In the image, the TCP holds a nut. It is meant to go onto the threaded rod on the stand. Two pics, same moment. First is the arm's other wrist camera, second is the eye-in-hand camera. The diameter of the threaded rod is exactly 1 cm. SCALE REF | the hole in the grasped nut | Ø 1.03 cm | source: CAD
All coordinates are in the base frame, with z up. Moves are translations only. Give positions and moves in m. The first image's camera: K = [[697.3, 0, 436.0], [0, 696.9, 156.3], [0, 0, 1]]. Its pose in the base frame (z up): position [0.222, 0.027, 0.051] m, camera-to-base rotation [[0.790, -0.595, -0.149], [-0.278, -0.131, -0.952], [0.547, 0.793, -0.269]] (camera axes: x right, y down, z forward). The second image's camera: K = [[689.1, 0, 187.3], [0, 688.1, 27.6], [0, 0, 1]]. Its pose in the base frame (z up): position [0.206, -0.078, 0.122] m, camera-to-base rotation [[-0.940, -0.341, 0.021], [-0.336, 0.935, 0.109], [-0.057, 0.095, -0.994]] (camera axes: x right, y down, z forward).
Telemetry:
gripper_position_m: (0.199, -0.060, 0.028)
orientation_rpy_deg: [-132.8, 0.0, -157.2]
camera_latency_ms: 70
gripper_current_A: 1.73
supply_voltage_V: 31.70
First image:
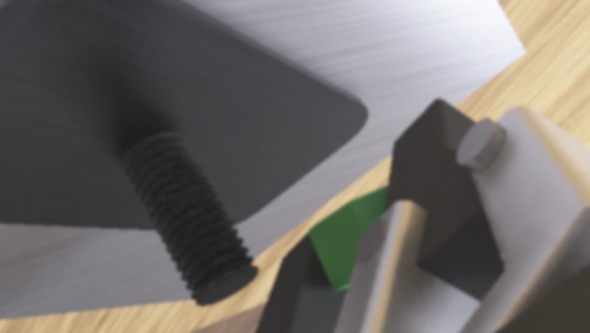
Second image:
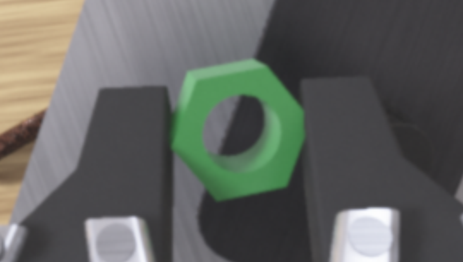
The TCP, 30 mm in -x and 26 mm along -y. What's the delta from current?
(-0.030, -0.026, 0.000)

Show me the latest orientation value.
[-132.8, 0.0, -157.2]

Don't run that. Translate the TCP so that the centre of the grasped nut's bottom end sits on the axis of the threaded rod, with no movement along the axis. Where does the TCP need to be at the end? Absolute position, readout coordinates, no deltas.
(0.174, -0.063, 0.028)
